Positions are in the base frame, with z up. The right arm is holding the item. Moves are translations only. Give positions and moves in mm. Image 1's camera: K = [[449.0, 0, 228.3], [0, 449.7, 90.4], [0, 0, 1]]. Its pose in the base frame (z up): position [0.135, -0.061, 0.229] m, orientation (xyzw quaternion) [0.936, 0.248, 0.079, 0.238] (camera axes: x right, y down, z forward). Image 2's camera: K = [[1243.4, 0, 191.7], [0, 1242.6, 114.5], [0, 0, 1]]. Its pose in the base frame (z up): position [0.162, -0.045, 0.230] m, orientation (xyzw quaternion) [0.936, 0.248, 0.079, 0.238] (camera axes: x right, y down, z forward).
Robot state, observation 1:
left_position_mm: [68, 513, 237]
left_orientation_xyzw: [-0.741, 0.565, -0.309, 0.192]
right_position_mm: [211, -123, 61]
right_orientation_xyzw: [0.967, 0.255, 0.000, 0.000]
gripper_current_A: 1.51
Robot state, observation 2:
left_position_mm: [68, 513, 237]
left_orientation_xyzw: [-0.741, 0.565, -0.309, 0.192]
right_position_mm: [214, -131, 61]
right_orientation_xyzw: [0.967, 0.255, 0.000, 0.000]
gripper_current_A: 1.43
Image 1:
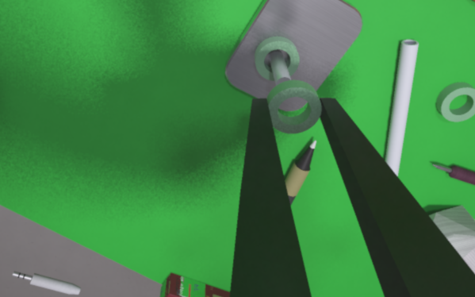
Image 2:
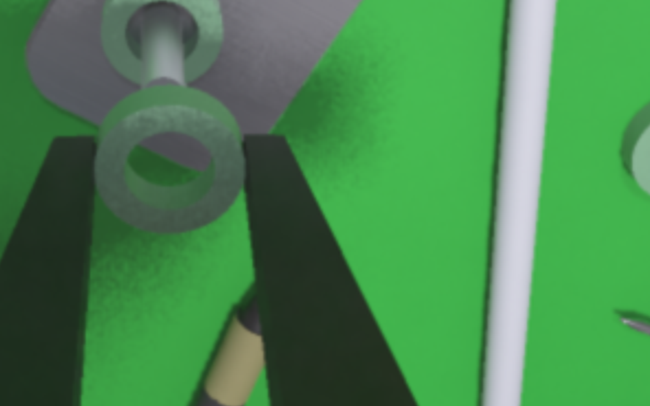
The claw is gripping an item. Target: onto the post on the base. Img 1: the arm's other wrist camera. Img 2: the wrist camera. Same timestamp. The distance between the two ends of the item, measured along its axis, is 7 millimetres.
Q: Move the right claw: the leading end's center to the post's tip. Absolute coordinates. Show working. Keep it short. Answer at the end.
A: Now at [214, -131, 61]
Move by [0, -1, -20]
x: 214 + 0 = 214
y: -131 - 1 = -132
z: 61 - 20 = 41
=> [214, -132, 41]
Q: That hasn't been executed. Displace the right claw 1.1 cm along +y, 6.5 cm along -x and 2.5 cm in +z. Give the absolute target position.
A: [149, -120, 86]
